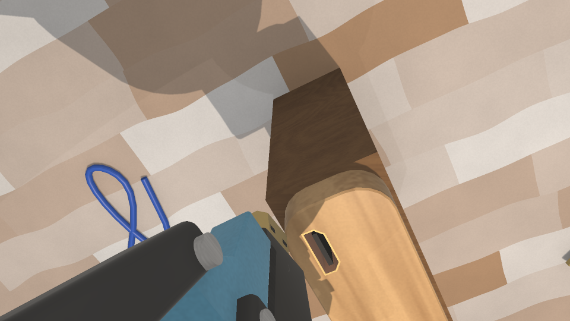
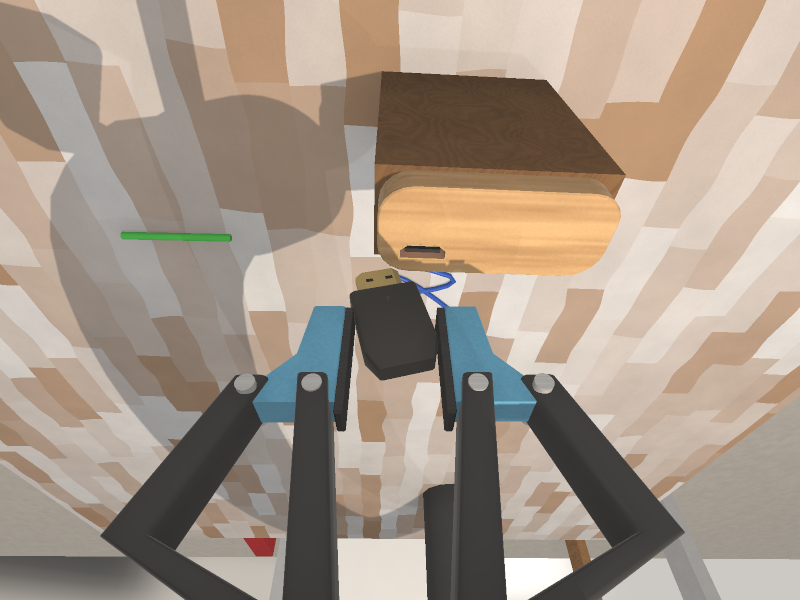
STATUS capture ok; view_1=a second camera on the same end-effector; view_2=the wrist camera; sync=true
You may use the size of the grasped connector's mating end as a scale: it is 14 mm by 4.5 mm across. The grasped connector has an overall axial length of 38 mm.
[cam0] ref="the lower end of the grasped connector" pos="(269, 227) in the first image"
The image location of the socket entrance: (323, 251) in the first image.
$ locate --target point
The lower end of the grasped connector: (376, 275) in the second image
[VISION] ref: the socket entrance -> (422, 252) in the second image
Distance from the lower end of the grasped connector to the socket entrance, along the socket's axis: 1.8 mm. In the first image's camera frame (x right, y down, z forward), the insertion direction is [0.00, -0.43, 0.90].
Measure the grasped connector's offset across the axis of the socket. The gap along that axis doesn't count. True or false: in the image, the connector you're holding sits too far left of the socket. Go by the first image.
True
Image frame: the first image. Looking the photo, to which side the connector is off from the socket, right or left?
Left
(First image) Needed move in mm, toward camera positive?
-10 mm
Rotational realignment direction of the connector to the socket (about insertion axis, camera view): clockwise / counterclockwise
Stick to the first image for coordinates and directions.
clockwise
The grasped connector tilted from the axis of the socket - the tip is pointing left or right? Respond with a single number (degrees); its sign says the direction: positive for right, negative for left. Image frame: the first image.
-5
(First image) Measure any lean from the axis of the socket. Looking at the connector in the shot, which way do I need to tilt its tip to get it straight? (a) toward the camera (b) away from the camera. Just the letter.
b
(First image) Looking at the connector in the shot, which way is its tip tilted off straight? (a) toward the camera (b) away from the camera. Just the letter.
a
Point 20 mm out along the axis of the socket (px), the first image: (329, 306)
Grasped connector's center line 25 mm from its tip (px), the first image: (278, 315)
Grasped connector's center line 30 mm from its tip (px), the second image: (400, 346)
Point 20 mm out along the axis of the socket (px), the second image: (426, 296)
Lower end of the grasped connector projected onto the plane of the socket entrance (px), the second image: (376, 271)
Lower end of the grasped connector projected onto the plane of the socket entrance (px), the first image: (269, 223)
